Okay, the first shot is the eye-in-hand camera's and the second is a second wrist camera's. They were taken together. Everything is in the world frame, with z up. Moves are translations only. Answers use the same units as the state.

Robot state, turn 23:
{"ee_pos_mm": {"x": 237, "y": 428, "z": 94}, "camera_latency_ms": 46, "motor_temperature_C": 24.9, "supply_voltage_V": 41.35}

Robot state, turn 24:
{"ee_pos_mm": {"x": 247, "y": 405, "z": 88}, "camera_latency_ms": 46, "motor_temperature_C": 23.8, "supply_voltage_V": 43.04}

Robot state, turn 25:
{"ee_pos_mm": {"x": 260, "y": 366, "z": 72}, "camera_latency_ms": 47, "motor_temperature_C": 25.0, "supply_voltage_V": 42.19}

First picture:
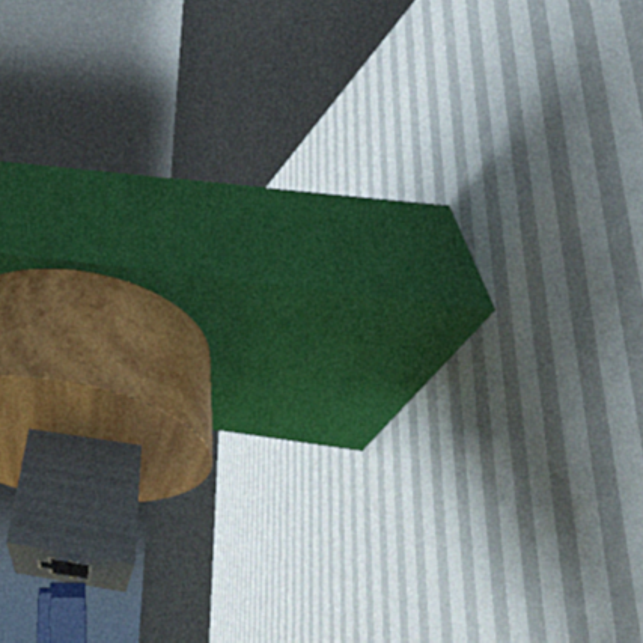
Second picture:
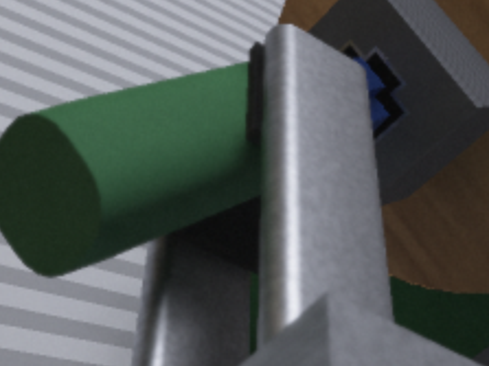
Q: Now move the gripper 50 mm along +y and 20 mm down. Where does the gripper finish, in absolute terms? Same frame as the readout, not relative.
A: {"x": 260, "y": 416, "z": 52}
